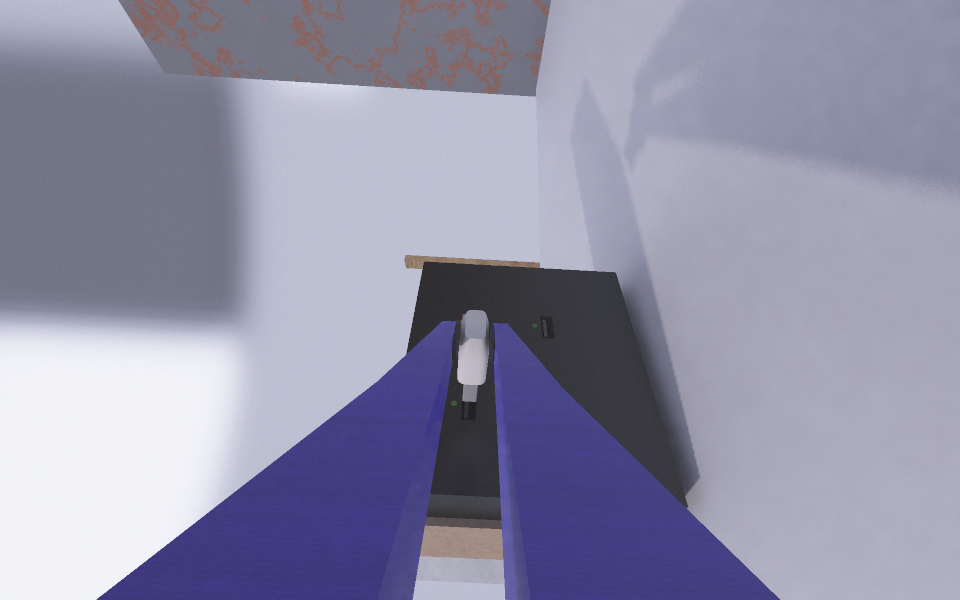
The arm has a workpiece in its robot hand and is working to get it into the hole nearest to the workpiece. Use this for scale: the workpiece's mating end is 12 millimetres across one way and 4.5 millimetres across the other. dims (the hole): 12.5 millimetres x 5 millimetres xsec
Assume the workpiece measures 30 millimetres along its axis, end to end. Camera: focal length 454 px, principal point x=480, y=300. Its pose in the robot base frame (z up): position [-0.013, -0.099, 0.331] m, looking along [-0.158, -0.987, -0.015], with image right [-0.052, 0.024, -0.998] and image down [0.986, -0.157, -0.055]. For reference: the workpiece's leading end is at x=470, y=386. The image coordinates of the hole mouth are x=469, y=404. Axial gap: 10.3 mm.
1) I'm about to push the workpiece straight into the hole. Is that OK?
Yes. It's lined up and straight, so push it straight in.
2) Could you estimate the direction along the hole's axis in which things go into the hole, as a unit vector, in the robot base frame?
[0.62, -0.78, 0.00]
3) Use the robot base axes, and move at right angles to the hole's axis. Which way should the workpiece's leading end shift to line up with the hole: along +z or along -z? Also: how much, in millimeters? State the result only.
0 mm
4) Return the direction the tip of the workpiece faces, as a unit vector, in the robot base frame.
[0.62, -0.79, 0.02]
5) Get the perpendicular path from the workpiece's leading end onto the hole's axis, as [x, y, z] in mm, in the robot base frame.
[-0.1, -0.1, -0.1]
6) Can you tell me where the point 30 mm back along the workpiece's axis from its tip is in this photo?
x=475, y=324
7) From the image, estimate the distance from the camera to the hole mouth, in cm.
16.2 cm
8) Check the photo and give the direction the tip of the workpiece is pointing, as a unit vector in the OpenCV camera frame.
[-0.07, 0.73, 0.68]
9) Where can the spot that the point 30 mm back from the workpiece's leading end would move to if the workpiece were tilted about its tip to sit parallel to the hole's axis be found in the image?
x=473, y=323
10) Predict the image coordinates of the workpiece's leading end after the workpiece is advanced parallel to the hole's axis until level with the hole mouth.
x=468, y=404
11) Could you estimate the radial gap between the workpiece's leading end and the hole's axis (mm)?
0 mm
